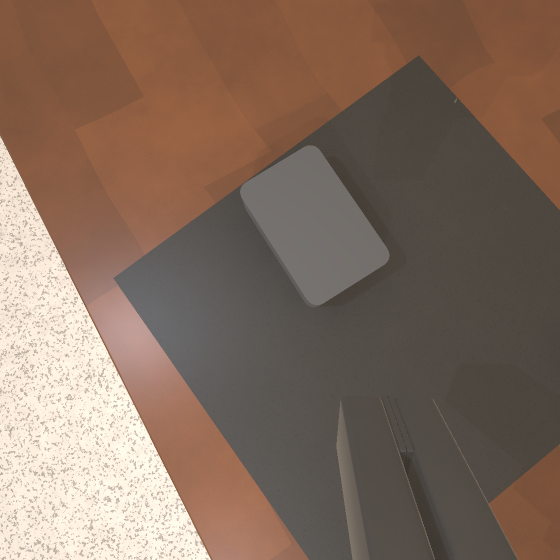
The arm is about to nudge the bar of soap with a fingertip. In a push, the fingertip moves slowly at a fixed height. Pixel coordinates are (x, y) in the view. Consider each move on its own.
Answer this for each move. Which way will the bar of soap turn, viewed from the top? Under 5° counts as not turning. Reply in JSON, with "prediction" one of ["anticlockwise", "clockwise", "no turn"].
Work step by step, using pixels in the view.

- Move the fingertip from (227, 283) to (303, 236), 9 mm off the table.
Center of mass: (312, 228)
Looking along the push, its line passes 1 mm right of the center of mass.
That leaves almost no lever to turn it.
Answer: {"prediction": "no turn"}

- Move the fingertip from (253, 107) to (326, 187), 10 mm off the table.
Center of mass: (312, 228)
Looking along the push, its line passes 26 mm left of the center of mass.
Pushing on the left turns it clockwise.
Answer: {"prediction": "clockwise"}

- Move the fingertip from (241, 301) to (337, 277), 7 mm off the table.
Center of mass: (312, 228)
Looking along the push, its line passes 34 mm right of the center of mass.
Pushing on the right turns it counterclockwise.
Answer: {"prediction": "anticlockwise"}

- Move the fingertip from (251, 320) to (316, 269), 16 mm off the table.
Center of mass: (312, 228)
Looking along the push, its line passes 23 mm right of the center of mass.
Pushing on the right turns it counterclockwise.
Answer: {"prediction": "anticlockwise"}

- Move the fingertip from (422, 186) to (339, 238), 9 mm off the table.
Center of mass: (312, 228)
Looking along the push, its line passes 14 mm left of the center of mass.
Pushing on the left turns it clockwise.
Answer: {"prediction": "clockwise"}

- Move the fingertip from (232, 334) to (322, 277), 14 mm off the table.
Center of mass: (312, 228)
Looking along the push, its line passes 30 mm right of the center of mass.
Pushing on the right turns it counterclockwise.
Answer: {"prediction": "anticlockwise"}

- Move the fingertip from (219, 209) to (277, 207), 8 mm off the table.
Center of mass: (312, 228)
Looking along the push, its line passes 17 mm left of the center of mass.
Pushing on the left turns it clockwise.
Answer: {"prediction": "clockwise"}
